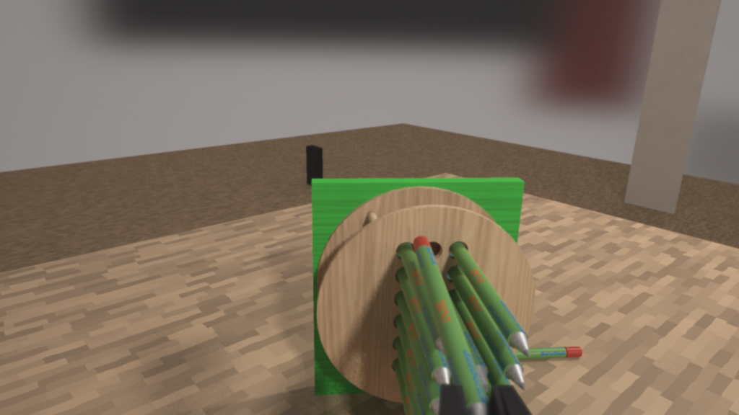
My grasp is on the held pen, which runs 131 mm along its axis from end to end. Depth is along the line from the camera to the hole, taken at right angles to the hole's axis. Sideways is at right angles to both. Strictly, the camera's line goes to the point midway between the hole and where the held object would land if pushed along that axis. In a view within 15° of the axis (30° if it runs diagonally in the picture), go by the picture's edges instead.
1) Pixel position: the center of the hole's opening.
[432, 250]
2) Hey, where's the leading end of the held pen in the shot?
[420, 242]
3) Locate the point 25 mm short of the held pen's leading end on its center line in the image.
[427, 263]
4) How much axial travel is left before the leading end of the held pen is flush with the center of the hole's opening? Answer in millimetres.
18.0 mm
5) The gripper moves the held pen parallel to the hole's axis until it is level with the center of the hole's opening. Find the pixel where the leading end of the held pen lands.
[414, 229]
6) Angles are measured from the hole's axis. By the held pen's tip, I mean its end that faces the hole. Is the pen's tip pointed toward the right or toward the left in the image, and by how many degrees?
Toward the right, 3°
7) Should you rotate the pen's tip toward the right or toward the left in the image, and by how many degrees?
Toward the left, 3°
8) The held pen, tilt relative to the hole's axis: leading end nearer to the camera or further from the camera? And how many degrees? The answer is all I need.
2 deg further
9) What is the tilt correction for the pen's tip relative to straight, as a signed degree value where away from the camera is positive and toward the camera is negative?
-2°
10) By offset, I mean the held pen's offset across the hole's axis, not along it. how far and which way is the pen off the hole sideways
3.2 mm left
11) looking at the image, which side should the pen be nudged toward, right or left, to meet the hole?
right
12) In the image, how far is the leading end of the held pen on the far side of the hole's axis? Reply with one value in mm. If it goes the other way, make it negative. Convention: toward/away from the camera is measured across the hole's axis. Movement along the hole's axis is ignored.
-15.9
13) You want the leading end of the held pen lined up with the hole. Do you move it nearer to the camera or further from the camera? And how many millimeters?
15.9 mm further
